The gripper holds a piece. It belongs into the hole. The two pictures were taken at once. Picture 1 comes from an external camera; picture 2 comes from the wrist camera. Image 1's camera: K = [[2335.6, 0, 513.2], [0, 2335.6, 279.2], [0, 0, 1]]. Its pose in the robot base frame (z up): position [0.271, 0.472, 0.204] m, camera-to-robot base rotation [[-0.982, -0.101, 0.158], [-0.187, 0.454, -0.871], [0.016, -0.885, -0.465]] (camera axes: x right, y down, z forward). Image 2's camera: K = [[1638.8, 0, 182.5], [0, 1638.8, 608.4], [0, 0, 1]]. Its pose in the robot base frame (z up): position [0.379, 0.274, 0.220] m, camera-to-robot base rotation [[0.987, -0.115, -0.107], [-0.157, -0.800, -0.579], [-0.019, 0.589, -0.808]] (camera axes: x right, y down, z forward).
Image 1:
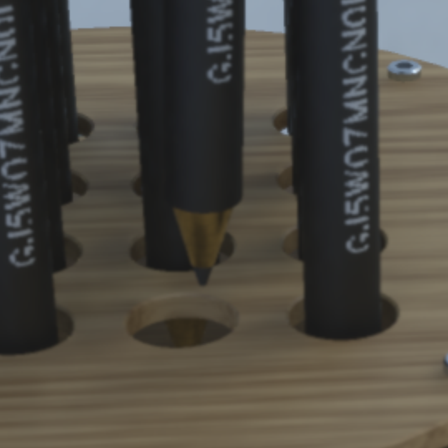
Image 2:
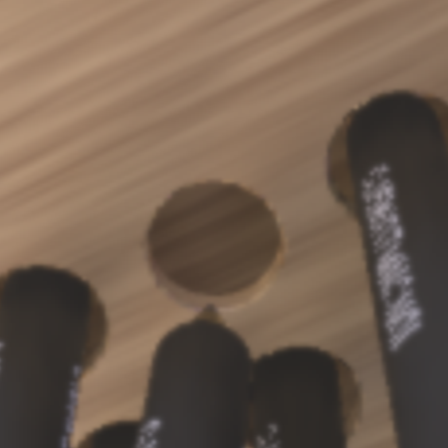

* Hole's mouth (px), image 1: (181, 319)
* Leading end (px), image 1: (202, 284)
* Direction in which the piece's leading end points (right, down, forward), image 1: [-0.07, 0.87, 0.48]
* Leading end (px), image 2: (210, 308)
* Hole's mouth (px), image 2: (214, 248)
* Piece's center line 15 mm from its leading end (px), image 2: (202, 370)
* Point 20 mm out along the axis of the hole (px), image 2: (213, 327)
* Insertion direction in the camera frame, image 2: [0.02, -0.59, 0.81]
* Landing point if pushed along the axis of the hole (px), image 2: (210, 298)
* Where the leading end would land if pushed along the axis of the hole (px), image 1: (203, 300)

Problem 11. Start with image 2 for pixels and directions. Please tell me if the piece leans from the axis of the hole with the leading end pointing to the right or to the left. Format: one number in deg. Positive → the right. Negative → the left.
+3.2

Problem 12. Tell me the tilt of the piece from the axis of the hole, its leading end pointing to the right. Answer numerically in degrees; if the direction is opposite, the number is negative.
+3.2

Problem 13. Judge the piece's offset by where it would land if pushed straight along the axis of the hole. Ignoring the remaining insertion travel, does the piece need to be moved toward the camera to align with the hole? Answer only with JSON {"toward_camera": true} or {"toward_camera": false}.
{"toward_camera": true}

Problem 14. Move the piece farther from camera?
No

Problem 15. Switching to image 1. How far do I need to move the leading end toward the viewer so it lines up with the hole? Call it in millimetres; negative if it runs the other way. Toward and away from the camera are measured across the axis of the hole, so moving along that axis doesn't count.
+5.3

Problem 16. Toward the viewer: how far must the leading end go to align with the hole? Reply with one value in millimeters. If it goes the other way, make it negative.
+5.3
